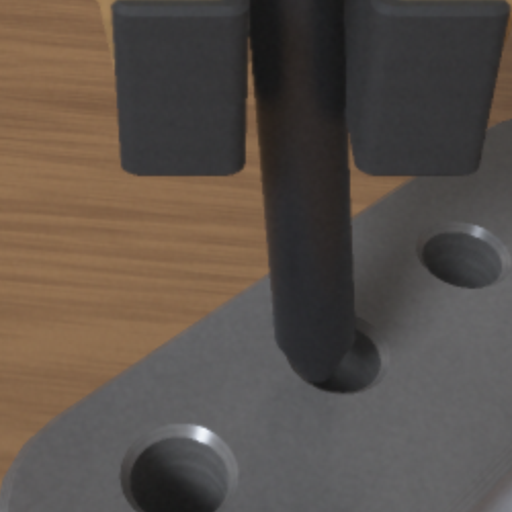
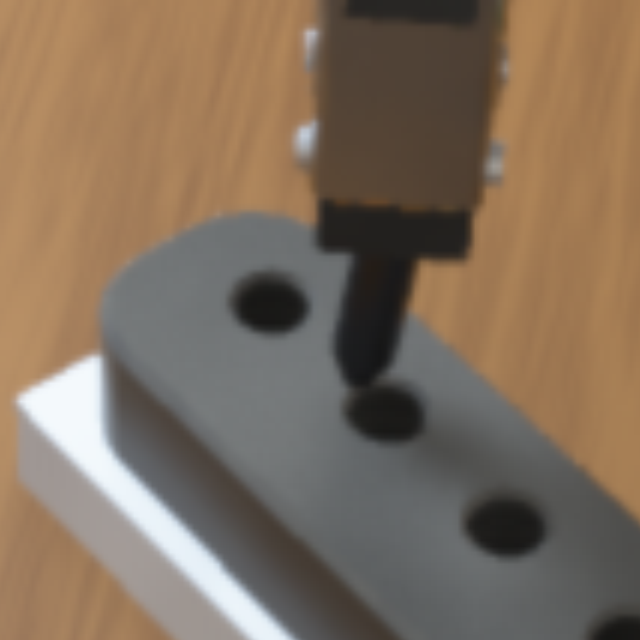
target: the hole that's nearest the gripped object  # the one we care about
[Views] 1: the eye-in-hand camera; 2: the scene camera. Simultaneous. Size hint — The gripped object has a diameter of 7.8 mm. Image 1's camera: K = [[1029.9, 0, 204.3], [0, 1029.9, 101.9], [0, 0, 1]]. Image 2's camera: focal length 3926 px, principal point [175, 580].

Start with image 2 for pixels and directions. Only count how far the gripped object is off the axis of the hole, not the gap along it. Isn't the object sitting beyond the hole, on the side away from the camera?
Yes
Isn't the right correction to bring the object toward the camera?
Yes
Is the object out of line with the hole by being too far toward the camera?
No
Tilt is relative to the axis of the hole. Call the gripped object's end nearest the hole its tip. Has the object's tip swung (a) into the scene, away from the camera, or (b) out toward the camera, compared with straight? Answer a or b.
b
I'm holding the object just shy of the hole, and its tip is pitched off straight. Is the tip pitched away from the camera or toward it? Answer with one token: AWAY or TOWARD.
TOWARD
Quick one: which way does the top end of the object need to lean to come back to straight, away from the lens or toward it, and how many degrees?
Toward the lens, 7.4°
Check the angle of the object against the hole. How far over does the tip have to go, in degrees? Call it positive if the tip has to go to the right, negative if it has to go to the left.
+7.8°
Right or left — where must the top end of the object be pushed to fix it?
It must be pushed to the left.
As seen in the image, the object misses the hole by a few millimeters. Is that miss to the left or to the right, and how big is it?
To the left, 3.8 mm
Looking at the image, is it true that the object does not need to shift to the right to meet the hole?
No
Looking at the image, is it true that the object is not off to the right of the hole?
Yes
